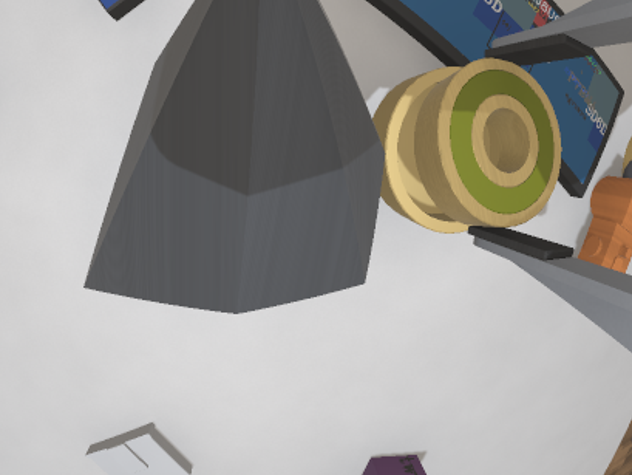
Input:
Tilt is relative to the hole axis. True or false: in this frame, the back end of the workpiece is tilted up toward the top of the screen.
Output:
True
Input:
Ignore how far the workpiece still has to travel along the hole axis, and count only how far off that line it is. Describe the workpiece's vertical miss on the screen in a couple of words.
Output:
Too far up
